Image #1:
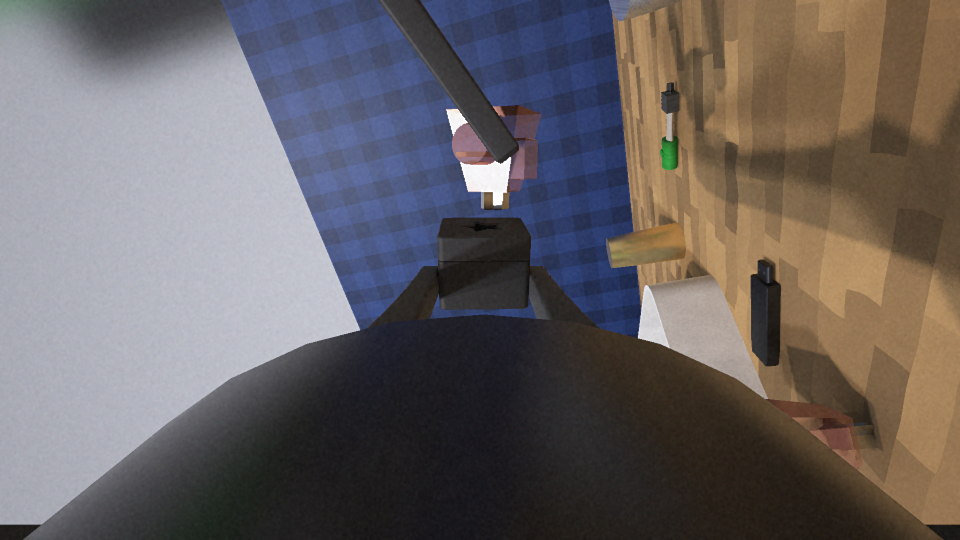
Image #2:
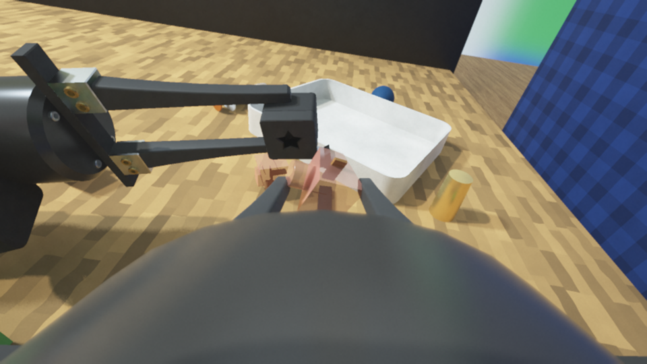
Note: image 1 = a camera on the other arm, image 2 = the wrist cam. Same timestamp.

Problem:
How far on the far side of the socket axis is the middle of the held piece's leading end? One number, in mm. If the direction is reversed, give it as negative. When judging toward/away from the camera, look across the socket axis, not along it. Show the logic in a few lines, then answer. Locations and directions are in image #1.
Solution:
Image #1: leading end at (494, 209), socket at (482, 226)
Image #2: leading end at (324, 150), socket at (289, 141)
Let g be the gap along the axis, d the offset away from image #1's camera, and s the offset to the right in image #1
s ≈ 4.0 mm
In image #1 it looks 6.4 mm out along the axis: 0.97 g + 0.23 d = 6.4
In image #2 it looks 19.2 mm across the axis (right is positive): 0.98 d + 0.17 s = 19.2
Solving: g = 2.1 mm, d = 18.9 mm
Answer: +18.9

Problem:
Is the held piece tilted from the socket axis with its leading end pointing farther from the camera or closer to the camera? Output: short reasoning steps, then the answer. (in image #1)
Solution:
If it were straight, the held piece would be seen about 79° from end-on
It's seen about 85° from end-on
Its back end leans 85 - 79 = 6° farther from the camera, so its leading end points closer to the camera
Answer: closer

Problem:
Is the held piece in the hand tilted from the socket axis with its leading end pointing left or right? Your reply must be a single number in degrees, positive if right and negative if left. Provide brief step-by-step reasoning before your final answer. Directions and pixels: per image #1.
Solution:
Leading end at (494, 209)
10 mm back along its center line: (494, 181)
If it were straight, that would be at (494, 181)
The difference has a component of 0.0 px left
At about 2.74 px/mm, that's 0.0 / 2.74 = 0.0 mm
Its back end leans asin(0.0 / 10) = 0° that way
Answer: 0

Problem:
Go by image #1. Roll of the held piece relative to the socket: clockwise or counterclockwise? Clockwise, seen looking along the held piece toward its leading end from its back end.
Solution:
clockwise
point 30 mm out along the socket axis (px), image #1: (483, 130)
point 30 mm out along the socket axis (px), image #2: (283, 185)
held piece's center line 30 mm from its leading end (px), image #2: (329, 195)
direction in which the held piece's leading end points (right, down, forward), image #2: [-0.08, -0.78, 0.61]
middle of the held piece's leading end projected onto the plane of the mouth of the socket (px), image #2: (324, 147)
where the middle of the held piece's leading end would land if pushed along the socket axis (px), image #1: (494, 214)

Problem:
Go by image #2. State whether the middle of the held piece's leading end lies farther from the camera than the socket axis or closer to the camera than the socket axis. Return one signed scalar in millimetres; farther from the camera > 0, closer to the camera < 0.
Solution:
+2.3

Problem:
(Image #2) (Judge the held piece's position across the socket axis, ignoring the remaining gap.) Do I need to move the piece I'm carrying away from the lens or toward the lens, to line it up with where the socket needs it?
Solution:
I need to move it toward the lens.

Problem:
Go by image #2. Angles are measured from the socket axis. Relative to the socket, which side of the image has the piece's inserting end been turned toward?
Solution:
Left
